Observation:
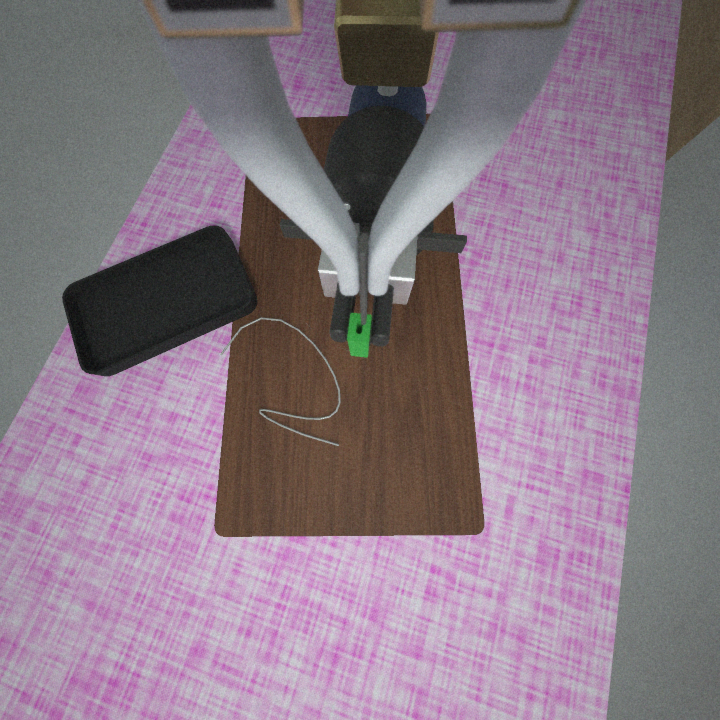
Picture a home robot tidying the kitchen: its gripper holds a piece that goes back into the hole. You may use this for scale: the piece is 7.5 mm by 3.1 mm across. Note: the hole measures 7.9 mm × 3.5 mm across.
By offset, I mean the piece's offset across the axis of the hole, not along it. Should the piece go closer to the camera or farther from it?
Closer
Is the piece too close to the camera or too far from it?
Too far
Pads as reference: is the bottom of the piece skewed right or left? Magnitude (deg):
0°
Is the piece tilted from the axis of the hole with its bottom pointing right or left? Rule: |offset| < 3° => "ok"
ok
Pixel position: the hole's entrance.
(359, 327)
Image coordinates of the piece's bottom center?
(364, 318)
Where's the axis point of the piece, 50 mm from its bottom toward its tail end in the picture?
(363, 273)
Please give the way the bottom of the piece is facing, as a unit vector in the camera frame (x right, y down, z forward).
[0.02, 0.20, 0.98]
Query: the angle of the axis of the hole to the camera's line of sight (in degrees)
19°
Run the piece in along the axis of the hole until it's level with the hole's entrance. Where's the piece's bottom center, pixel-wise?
(364, 319)
